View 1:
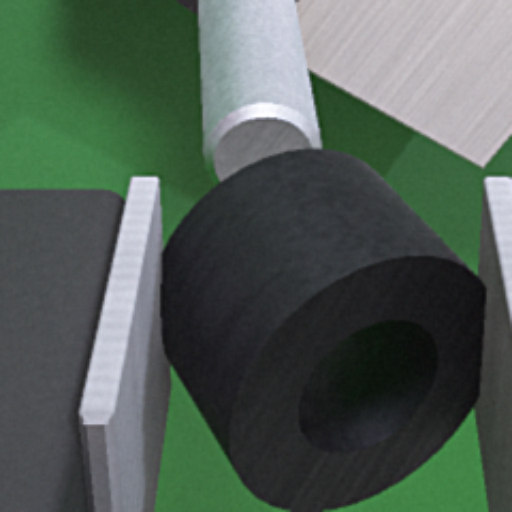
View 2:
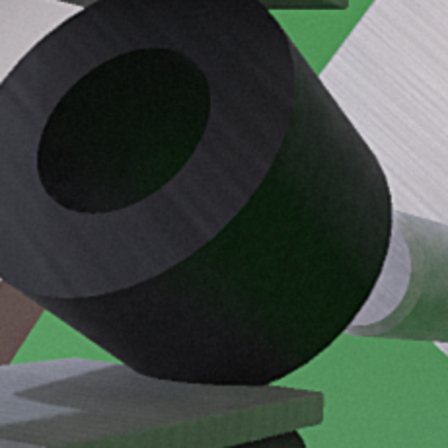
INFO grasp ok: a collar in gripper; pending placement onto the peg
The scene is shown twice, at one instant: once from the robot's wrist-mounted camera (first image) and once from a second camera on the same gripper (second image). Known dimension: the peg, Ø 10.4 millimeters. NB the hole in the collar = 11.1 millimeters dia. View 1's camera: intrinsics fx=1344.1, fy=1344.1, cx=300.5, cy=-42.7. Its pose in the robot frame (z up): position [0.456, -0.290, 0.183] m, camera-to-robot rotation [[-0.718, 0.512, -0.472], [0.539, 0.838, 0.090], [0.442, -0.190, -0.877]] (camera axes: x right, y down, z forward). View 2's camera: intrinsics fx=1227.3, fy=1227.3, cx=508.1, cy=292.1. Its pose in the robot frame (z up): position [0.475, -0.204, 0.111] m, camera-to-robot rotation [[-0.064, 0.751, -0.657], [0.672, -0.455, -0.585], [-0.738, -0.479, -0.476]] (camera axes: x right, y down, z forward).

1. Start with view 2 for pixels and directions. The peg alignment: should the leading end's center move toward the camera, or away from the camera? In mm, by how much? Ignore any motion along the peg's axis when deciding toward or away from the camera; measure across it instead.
0 mm

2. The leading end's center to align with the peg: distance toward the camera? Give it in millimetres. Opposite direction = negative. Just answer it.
0

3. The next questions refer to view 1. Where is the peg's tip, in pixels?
(263, 159)

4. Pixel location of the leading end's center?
(276, 266)

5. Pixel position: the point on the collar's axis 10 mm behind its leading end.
(338, 346)

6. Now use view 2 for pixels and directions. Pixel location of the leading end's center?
(245, 248)

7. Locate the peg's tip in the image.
(360, 269)

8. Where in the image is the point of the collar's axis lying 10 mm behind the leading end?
(165, 170)

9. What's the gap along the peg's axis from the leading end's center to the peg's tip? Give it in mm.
15 mm

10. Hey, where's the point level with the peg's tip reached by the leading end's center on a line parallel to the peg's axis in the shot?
(357, 268)

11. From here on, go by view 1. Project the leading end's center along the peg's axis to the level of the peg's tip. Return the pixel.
(263, 156)
